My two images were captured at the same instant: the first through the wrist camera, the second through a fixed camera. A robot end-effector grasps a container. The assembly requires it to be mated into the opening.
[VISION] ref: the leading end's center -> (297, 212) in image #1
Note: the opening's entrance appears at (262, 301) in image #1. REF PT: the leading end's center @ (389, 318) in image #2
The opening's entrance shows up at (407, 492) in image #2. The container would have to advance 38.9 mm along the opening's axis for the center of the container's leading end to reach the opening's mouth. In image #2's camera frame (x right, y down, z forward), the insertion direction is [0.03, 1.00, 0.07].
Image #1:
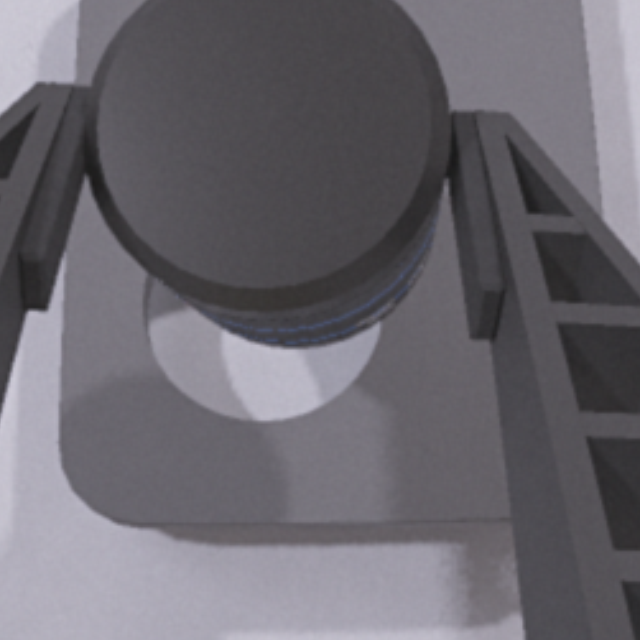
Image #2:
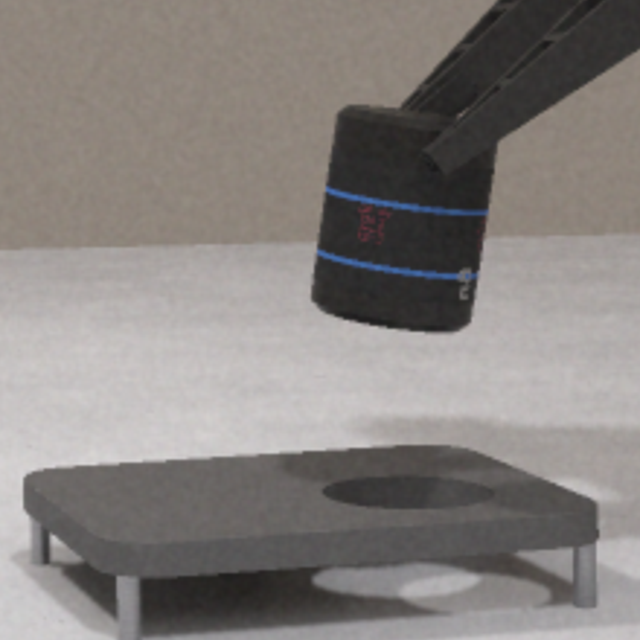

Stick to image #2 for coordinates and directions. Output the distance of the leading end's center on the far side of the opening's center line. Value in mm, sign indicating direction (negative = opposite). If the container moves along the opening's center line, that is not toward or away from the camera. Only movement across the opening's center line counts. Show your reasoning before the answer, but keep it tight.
Image #2: leading end at (389, 318), opening at (407, 492)
Image #1: leading end at (297, 212), opening at (262, 301)
Let g be the gap along the axis, d the offset away from image #2's camera, and s the offset to the right in image #2
s ≈ -3.6 mm
In image #2 it looks 39.0 mm out along the axis: 0.98 g + 0.19 d = 39.0
In image #1 it looks 5.9 mm across the axis (right is positive): 0.88 d - 0.48 s = 5.9
Solving: g = 38.9 mm, d = 4.7 mm
Answer: 4.7
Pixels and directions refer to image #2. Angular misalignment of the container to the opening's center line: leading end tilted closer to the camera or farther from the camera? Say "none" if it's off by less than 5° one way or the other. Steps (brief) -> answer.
If it were straight, the container would be seen about 83° from end-on
It's seen about 82° from end-on
Its rear end leans 83 - 82 = 1° closer to the camera, so its leading end points farther from the camera
Answer: none
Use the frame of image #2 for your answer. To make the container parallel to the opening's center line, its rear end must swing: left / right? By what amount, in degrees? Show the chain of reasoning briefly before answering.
Leading end at (389, 318)
30 mm back along its center line: (408, 187)
If it were straight, that would be at (387, 186)
The difference has a component of 21.2 px right
At about 4.52 px/mm, that's 21.2 / 4.52 = 4.7 mm
Its rear end leans asin(4.7 / 30) = 9° that way, so its leading end points left
Answer: 9° left
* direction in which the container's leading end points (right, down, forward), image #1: [0.08, 0.18, 0.98]
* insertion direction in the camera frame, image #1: [0.02, 0.32, 0.95]
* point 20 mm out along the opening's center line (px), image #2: (406, 404)
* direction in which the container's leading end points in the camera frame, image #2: [-0.12, 0.99, 0.11]
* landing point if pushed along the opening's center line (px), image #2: (391, 487)
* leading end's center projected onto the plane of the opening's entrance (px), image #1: (298, 291)
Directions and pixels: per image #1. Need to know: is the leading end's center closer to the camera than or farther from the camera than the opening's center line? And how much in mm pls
1.2 mm farther
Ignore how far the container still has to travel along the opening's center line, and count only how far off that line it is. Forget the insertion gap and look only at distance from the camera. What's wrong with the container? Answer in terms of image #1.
Too far from the camera.
